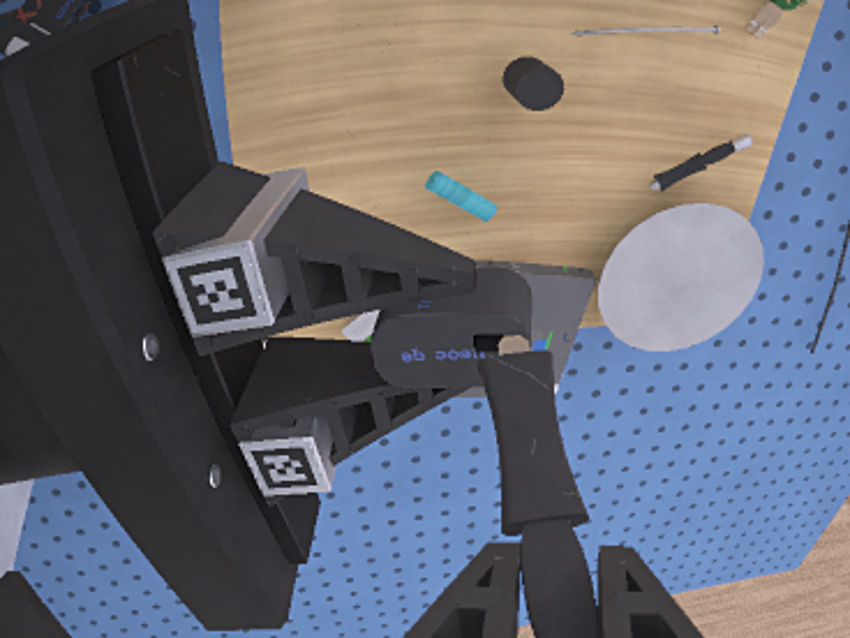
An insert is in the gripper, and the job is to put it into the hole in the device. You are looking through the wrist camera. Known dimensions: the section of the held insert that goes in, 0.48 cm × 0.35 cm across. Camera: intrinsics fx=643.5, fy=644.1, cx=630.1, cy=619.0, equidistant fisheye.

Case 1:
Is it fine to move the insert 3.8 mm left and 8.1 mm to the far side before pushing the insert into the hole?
No. Tilt the insert's rear end 9.7 deg left and 9.5 deg to the near side, pivoting on its tip. Then make that move, and slide it straight in.
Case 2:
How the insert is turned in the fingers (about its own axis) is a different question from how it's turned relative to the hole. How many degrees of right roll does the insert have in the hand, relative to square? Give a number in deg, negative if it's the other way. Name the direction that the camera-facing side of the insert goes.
1.6
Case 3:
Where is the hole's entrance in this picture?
(488, 343)
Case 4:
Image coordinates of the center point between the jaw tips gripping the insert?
(559, 554)
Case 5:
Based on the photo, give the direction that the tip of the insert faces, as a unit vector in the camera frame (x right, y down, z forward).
[-0.22, -0.93, 0.28]
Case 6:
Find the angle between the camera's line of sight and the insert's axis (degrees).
47.0 deg
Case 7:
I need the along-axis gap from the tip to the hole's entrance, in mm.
9.6 mm
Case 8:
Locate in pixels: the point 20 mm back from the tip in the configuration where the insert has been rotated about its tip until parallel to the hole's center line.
(507, 423)
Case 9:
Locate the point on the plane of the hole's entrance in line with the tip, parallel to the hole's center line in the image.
(513, 308)
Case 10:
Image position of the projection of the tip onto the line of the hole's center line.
(485, 376)
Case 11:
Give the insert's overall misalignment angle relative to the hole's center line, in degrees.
13.6 deg
